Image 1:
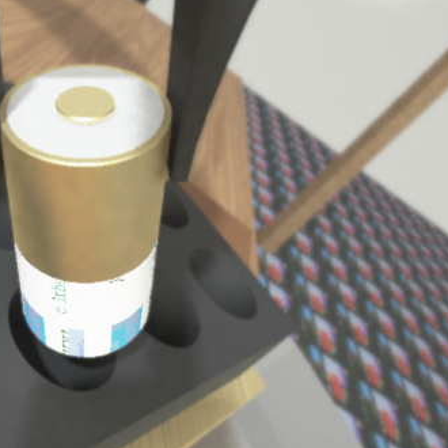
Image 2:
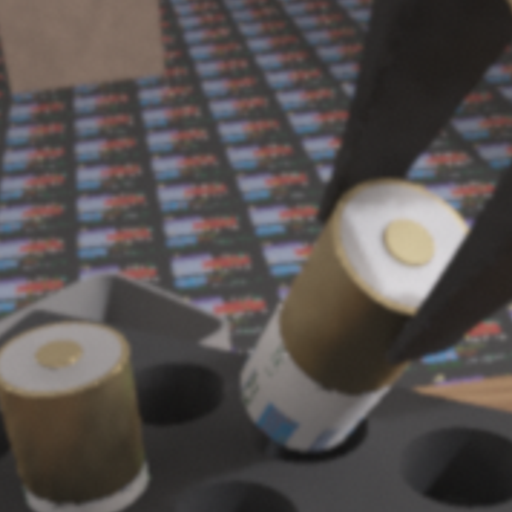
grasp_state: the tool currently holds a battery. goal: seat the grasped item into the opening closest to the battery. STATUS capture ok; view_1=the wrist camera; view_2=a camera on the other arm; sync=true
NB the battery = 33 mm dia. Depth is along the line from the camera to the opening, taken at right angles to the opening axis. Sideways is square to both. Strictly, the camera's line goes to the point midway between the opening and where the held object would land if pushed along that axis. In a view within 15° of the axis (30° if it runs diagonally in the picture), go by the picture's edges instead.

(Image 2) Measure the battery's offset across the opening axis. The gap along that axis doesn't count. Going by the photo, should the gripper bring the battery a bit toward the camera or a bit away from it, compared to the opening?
A bit away from the camera, 1 mm.

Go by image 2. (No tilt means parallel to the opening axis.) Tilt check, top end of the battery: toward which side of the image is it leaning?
Right

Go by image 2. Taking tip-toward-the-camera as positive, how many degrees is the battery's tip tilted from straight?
-26 degrees

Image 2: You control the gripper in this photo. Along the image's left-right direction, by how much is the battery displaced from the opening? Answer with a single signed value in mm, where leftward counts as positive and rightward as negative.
+2 mm

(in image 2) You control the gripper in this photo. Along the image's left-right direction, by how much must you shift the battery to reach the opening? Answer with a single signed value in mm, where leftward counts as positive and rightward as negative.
-2 mm
